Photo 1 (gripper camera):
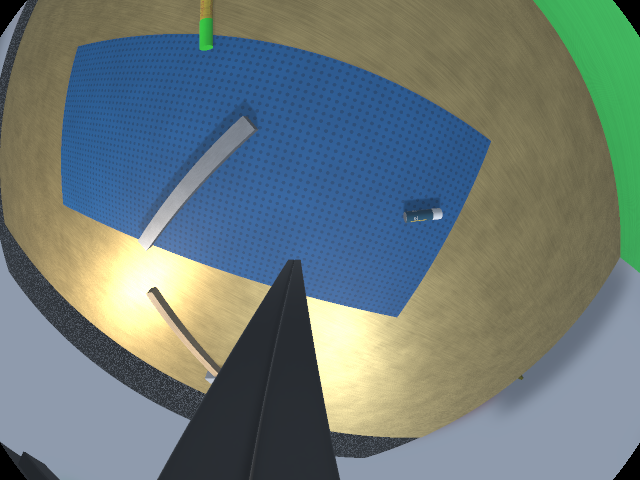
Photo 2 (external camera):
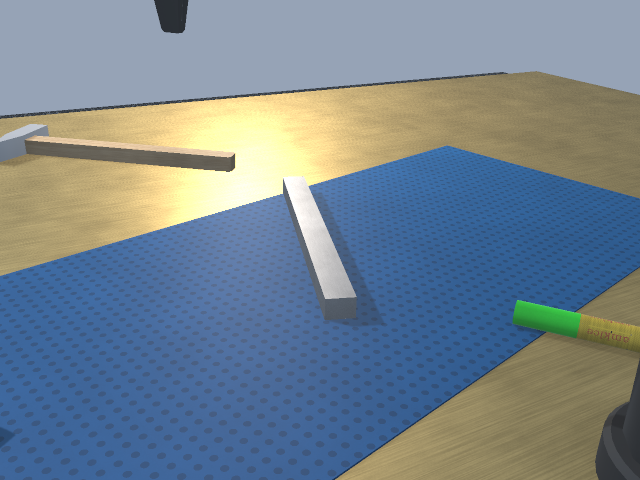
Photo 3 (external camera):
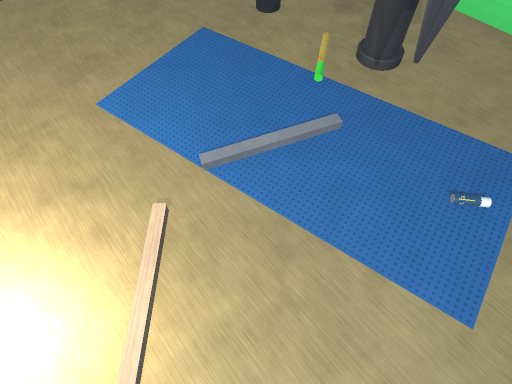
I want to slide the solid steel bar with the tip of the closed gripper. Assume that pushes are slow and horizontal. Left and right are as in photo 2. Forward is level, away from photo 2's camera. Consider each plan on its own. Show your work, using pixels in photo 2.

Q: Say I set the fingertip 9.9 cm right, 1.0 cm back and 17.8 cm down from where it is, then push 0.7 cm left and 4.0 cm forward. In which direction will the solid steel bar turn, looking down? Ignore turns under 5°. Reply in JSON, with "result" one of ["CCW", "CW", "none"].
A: Center of mass: [312, 233]
Path: [351, 340] to [338, 306]
The line of the push goes through the center of mass.
That leaves almost no lever to turn it.
Answer: {"result": "none"}

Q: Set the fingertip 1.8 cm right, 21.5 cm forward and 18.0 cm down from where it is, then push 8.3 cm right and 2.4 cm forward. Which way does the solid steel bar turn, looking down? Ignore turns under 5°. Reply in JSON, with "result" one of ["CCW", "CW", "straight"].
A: Center of mass: [312, 233]
Path: [254, 205] to [341, 197]
Looking along the push, its line passes 8.3 cm left of the center of mass.
Pushing on the left turns it clockwise.
Answer: {"result": "CW"}

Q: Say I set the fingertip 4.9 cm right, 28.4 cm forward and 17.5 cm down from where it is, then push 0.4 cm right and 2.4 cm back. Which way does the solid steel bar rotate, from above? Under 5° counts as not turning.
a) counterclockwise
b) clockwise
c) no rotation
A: Center of mass: [312, 233]
Path: [290, 175] to [293, 183]
The line of the push goes through the center of mass.
That leaves almost no lever to turn it.
Answer: c
